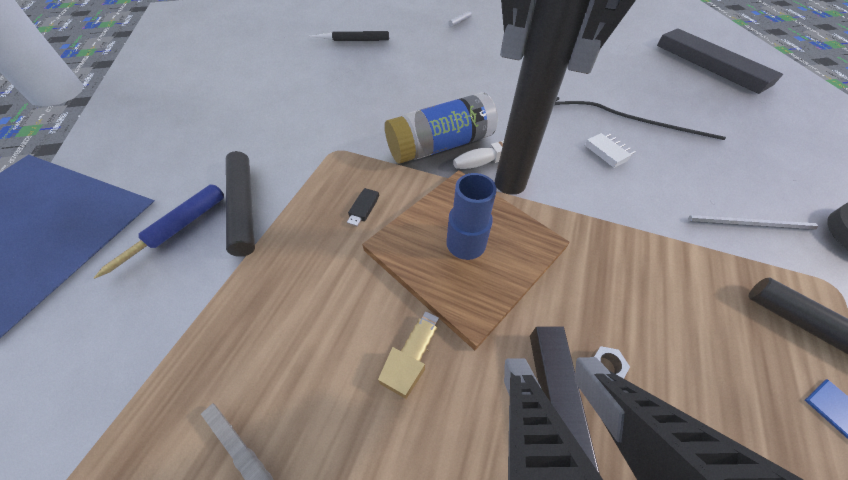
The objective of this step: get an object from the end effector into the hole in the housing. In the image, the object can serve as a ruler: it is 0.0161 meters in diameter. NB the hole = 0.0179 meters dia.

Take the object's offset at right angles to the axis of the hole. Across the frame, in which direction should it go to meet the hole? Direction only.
left
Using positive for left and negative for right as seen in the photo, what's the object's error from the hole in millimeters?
-17 mm
